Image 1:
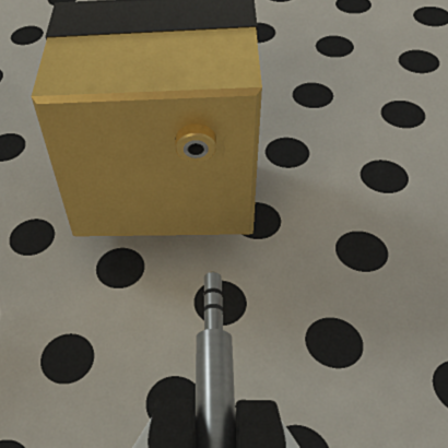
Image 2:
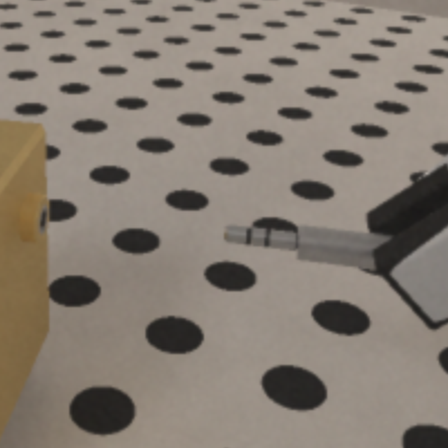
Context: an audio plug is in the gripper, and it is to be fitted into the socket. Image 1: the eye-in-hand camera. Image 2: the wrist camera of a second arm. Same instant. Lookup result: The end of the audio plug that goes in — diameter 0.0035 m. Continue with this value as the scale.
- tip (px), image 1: (212, 275)
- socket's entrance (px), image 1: (195, 149)
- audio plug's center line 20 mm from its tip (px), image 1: (214, 367)
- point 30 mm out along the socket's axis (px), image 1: (195, 249)
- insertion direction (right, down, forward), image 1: [0.06, -0.75, 0.65]
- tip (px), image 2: (224, 233)
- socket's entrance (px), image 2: (43, 219)
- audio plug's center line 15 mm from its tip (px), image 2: (303, 242)
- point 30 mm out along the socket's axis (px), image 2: (190, 238)
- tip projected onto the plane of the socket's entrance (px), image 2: (48, 211)
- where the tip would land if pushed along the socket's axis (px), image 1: (210, 148)

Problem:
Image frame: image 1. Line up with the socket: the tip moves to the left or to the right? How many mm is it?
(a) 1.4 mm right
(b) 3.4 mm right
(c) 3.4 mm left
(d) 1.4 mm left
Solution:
c

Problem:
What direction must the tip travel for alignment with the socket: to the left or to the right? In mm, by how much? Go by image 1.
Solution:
3.4 mm left

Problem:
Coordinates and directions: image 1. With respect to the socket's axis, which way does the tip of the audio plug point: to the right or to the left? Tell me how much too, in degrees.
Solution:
0°

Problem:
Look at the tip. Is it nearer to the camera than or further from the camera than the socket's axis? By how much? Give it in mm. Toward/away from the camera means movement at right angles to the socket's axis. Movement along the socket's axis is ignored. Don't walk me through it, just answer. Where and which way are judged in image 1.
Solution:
0.1 mm nearer

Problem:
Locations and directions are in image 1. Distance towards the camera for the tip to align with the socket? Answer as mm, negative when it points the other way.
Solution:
-0.1

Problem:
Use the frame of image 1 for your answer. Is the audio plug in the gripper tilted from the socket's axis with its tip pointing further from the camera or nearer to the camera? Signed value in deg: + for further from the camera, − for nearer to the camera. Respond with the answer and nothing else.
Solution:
0
